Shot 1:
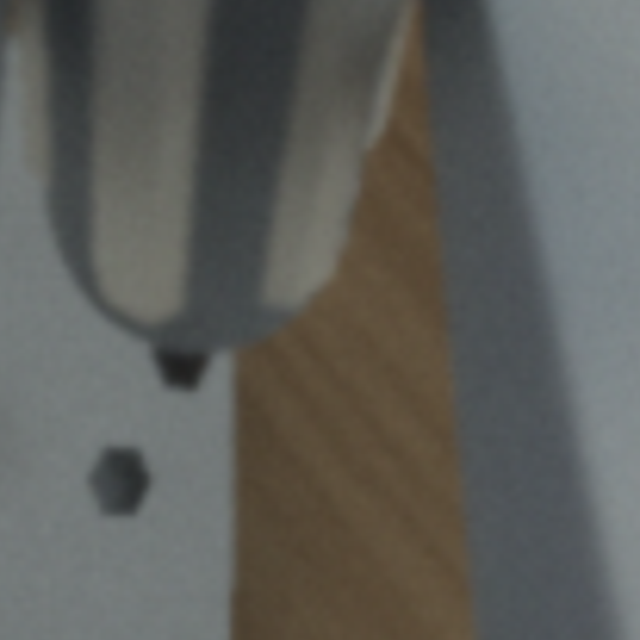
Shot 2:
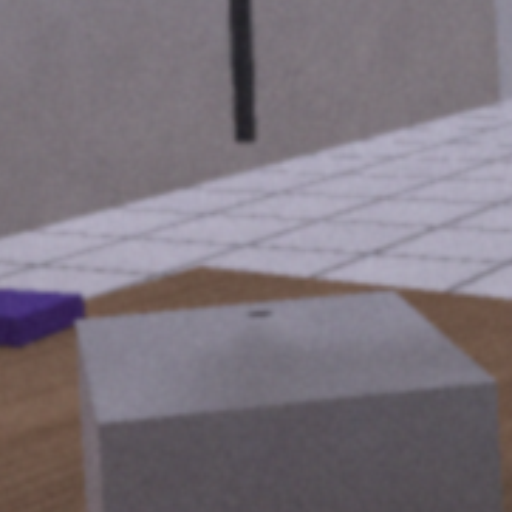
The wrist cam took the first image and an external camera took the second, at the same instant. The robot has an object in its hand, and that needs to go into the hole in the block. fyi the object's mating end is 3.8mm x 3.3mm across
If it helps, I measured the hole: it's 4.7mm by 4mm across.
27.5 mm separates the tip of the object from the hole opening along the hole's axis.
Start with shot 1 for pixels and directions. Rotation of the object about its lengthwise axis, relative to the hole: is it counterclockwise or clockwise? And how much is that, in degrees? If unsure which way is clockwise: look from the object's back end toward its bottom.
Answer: Hard to tell from this view: somewhere between 11° clockwise and 17° counterclockwise. A closer look or another angle would help.
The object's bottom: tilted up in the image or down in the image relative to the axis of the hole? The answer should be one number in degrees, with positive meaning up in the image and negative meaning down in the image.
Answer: 1
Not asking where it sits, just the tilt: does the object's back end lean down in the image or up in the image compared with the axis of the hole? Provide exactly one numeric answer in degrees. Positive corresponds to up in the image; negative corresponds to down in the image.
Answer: -1
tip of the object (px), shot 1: [182, 359]
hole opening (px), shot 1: [120, 480]
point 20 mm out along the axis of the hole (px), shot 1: [113, 397]
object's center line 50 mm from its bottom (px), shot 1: [208, 67]
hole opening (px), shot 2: [260, 313]
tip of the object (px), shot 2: [245, 141]
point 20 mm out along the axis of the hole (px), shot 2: [253, 191]
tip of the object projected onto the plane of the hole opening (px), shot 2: [254, 308]
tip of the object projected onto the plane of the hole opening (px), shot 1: [184, 477]
